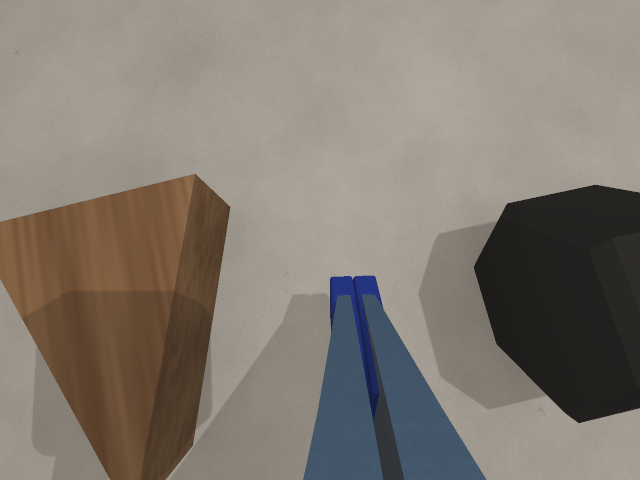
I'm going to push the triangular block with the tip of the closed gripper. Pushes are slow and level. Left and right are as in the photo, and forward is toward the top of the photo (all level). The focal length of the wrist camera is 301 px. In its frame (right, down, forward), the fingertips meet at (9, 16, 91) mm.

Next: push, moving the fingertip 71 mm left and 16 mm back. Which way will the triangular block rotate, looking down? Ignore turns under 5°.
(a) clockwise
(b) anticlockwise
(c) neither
a

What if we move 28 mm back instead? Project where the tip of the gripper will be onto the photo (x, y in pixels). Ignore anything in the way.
(353, 392)

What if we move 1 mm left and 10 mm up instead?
(353, 295)
